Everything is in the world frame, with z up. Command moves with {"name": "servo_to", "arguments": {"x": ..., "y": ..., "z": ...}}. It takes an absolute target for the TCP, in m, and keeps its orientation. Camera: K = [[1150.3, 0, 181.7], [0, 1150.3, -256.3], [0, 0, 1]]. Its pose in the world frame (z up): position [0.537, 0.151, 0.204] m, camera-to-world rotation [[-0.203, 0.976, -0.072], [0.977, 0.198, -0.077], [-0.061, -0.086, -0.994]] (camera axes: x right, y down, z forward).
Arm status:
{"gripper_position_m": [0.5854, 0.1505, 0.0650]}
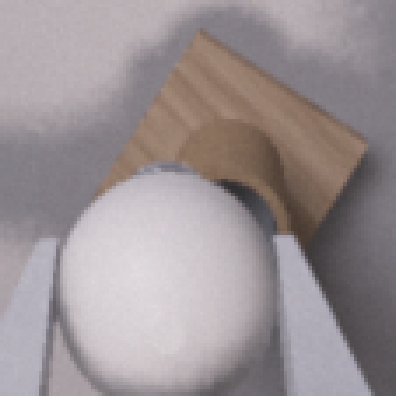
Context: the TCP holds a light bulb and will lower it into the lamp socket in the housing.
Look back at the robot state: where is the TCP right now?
[0.5854, 0.1505, 0.0650]
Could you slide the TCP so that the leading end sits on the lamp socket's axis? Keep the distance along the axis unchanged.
{"name": "servo_to", "arguments": {"x": 0.5875, "y": 0.1593, "z": 0.0650}}
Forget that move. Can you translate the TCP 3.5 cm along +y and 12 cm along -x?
{"name": "servo_to", "arguments": {"x": 0.4654, "y": 0.1855, "z": 0.0650}}
